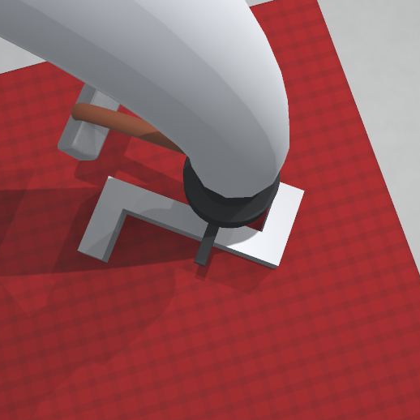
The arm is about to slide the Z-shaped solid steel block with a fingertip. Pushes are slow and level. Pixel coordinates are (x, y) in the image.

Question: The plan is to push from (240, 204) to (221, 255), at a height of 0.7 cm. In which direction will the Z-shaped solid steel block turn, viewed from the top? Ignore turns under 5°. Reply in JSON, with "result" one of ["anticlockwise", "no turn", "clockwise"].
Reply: {"result": "clockwise"}
